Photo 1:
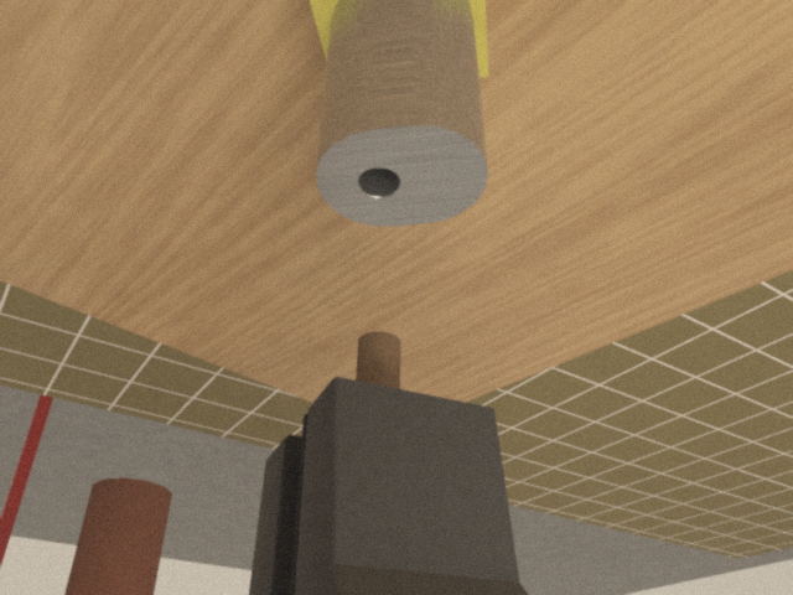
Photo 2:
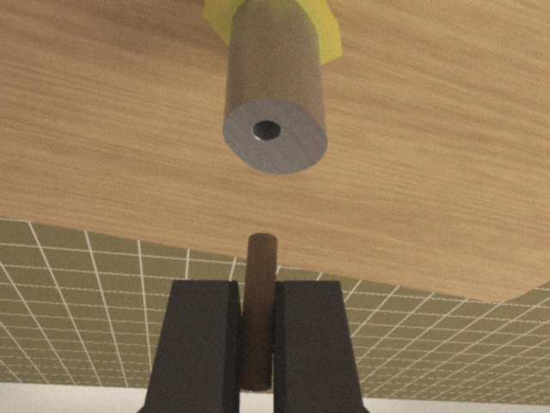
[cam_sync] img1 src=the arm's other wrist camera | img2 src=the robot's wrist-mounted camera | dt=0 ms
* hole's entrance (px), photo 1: [379, 183]
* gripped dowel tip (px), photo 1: [379, 341]
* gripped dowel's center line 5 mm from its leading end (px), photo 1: [378, 374]
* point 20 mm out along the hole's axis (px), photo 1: [376, 283]
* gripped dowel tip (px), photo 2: [263, 240]
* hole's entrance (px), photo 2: [266, 131]
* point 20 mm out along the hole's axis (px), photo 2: [266, 199]
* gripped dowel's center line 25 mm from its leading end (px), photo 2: [255, 362]
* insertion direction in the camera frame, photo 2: [0.00, -0.83, 0.56]
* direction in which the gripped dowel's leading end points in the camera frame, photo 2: [0.04, -0.83, 0.56]
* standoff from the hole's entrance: 29.5 mm
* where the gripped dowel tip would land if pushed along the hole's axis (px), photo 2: [264, 133]
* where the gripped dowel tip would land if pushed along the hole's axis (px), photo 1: [382, 187]
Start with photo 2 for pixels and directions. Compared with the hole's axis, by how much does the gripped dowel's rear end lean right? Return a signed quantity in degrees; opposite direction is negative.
-2.3
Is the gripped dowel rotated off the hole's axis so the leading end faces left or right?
right
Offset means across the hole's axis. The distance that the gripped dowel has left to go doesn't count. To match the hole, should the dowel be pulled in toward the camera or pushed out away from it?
Pulled in
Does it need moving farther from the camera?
No.
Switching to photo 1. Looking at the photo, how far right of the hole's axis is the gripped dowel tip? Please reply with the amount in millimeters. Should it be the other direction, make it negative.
0.6
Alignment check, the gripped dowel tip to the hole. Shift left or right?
left
